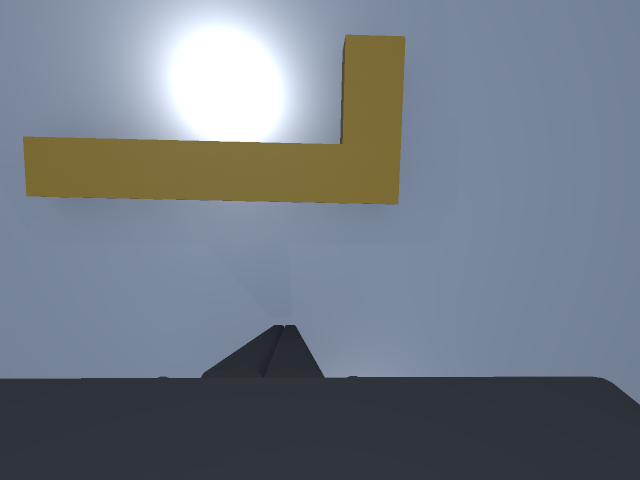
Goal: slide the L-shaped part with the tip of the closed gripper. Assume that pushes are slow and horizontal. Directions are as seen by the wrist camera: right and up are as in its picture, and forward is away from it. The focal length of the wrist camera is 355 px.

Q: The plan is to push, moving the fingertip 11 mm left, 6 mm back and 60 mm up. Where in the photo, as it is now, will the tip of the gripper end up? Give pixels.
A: (247, 151)

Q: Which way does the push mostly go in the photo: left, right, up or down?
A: up

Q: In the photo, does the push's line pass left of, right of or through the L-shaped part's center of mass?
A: Through it

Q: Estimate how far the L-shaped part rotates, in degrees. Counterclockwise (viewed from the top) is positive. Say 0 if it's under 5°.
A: 0
